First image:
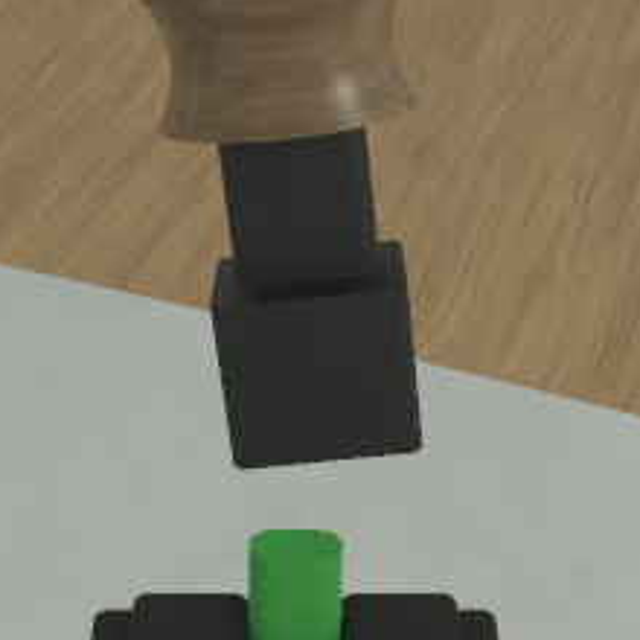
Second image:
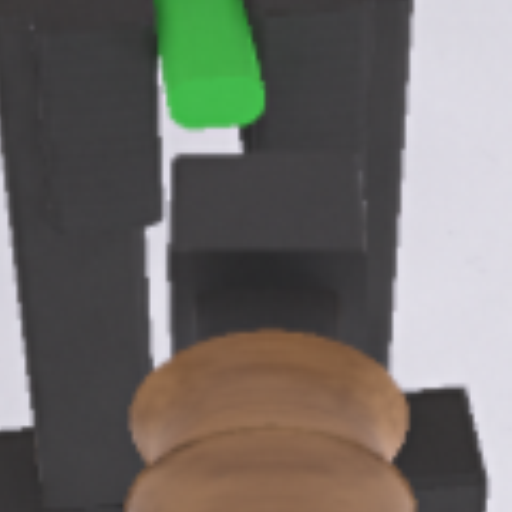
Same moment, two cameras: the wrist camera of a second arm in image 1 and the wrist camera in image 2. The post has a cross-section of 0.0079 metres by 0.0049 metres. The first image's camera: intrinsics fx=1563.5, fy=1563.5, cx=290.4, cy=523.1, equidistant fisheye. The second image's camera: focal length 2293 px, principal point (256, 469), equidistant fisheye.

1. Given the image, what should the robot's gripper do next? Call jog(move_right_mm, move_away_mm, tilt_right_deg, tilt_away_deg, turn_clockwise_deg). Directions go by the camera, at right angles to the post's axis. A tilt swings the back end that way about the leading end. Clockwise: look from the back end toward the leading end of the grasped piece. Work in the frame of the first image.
jog(-2.5, 2.6, 7, -2, 0)
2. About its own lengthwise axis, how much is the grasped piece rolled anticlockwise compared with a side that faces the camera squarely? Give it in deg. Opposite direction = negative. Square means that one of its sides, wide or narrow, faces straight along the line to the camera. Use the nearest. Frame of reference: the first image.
-3
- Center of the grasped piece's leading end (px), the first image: (327, 431)
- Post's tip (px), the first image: (295, 544)
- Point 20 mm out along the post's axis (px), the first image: (296, 324)
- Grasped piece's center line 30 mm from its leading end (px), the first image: (282, 56)
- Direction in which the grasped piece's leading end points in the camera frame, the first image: [0.12, 0.88, 0.47]
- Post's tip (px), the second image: (216, 103)
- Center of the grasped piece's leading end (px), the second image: (266, 212)
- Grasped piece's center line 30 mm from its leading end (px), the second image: (269, 461)
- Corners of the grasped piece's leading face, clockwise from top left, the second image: (171, 151), (360, 149), (358, 271), (175, 272)
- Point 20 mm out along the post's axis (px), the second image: (246, 250)
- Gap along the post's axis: 12.0 mm
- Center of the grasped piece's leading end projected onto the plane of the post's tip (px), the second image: (247, 126)
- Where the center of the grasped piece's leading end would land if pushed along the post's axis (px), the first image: (325, 560)
